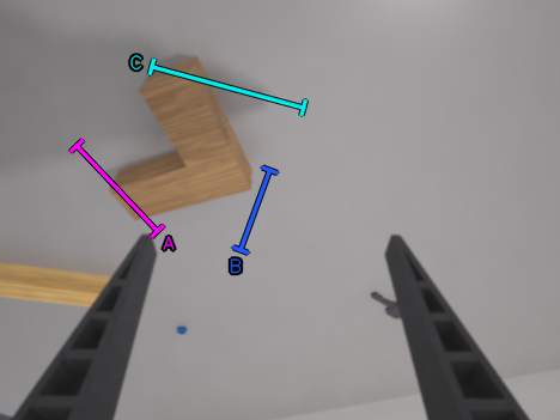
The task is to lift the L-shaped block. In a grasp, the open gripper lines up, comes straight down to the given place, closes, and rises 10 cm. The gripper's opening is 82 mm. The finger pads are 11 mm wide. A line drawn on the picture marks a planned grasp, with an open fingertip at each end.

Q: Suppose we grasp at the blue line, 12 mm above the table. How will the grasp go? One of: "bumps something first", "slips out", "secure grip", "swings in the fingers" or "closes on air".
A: closes on air
